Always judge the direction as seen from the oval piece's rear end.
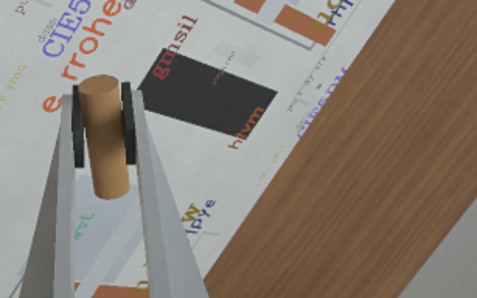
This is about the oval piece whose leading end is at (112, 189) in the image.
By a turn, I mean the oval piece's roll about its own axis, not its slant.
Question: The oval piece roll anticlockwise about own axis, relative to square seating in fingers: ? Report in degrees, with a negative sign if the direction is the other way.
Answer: 6
